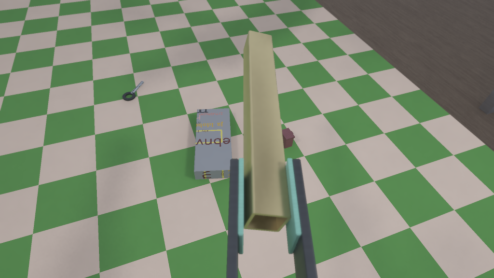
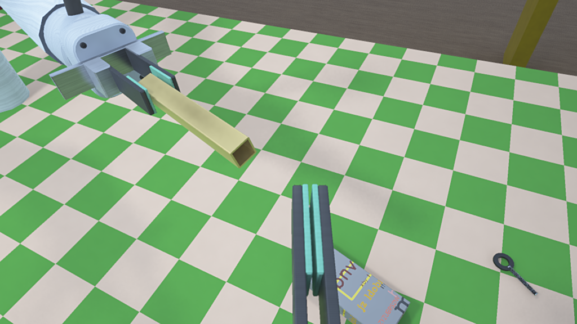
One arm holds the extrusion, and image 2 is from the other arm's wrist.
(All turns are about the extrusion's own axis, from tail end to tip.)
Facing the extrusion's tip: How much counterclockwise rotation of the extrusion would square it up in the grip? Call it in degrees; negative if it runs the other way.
-13
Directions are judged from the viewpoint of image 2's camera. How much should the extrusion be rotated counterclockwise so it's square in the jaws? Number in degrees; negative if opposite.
-13
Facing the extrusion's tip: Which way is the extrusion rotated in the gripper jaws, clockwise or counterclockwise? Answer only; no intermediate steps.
Counterclockwise
